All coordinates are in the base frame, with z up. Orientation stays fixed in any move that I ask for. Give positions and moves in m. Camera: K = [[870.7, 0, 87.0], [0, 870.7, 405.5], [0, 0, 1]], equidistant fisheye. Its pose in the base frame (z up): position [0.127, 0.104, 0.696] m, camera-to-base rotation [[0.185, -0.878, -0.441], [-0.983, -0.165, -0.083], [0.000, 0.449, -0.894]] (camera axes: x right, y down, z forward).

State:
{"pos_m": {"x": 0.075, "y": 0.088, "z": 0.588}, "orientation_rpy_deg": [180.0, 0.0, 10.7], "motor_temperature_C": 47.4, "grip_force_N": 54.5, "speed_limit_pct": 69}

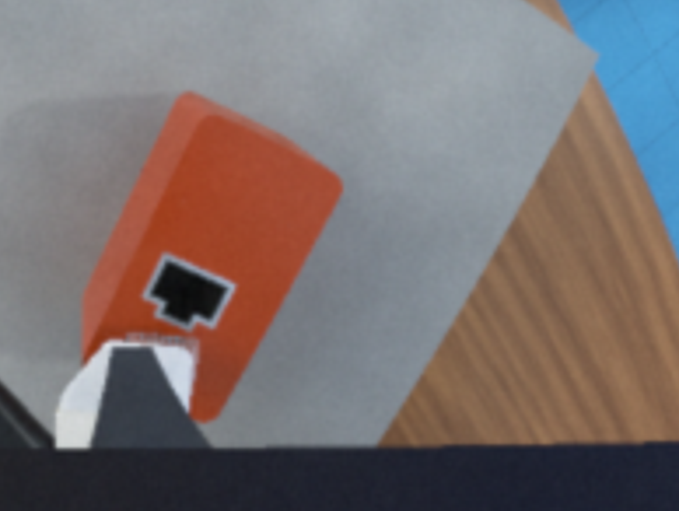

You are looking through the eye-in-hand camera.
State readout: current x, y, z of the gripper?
{"x": 0.075, "y": 0.088, "z": 0.588}
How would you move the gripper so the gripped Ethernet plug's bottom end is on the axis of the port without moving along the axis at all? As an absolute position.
{"x": 0.085, "y": 0.085, "z": 0.588}
